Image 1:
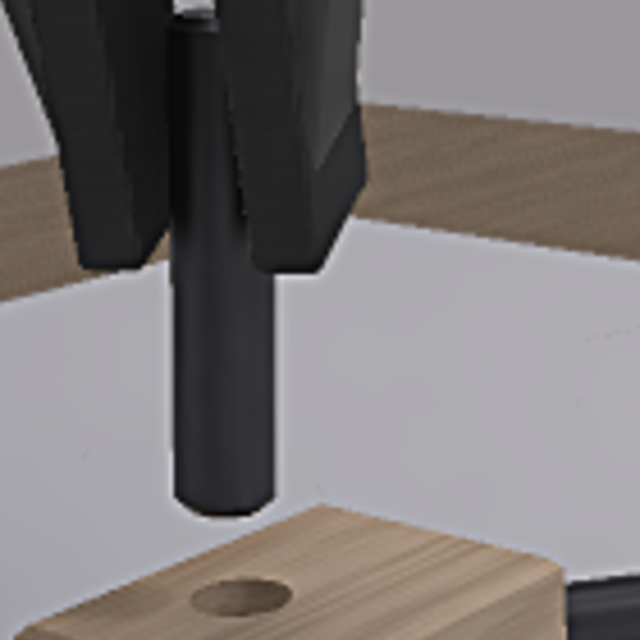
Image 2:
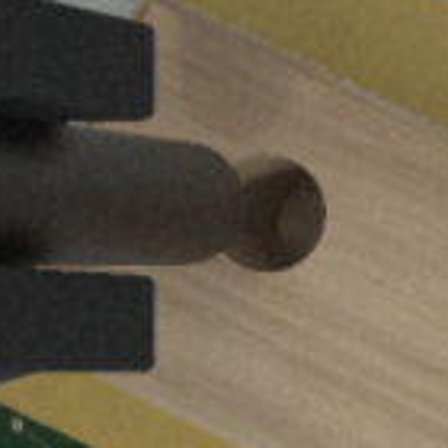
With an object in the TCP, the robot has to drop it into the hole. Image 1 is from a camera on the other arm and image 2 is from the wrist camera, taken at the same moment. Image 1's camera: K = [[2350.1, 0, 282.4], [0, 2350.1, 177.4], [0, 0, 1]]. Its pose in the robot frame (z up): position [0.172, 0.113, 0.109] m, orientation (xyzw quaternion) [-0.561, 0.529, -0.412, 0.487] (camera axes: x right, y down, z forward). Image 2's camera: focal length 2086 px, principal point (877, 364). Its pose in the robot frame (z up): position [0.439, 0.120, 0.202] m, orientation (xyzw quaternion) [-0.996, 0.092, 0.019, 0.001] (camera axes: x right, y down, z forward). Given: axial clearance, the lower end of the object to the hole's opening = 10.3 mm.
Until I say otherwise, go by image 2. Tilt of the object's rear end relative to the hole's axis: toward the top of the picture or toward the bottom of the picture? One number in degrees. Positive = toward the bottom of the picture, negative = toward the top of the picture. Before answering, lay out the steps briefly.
Tip at (189, 203)
30 mm back along its center line: (21, 192)
If it were straight, that would be at (21, 169)
The difference has a component of 22.8 px toward the bottom of the picture
At about 15.28 px/mm, that's 22.8 / 15.28 = 1.5 mm
Its rear end leans asin(1.5 / 30) = 3° that way, so its tip points toward the top of the picture
Answer: 3
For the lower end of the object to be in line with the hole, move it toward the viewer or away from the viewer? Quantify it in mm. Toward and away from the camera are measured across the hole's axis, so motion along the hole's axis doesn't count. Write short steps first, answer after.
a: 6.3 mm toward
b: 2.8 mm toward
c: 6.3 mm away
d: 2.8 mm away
Image 2: tip at (189, 203), hole at (267, 213)
Image 1: tip at (225, 505), hole at (241, 597)
Let g be the gap along the axis, d the offset away from image 2's camera, and s the offset downward in image 2
s ≈ 0.5 mm
In image 2 it looks 6.0 mm out along the axis: 0.32 g + 0.95 d = 6.0
In image 1 it looks 8.6 mm out along the axis: 0.93 g - 0.31 d - 0.18 s = 8.6
Solving: g = 10.3 mm, d = 2.8 mm
Answer: b
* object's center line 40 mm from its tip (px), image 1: (221, 85)
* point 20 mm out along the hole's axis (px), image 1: (229, 396)
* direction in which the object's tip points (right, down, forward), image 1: [0.00, 0.98, 0.20]
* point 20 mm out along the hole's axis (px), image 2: (179, 194)
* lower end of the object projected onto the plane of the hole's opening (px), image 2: (234, 212)
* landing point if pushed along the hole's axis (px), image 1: (231, 608)
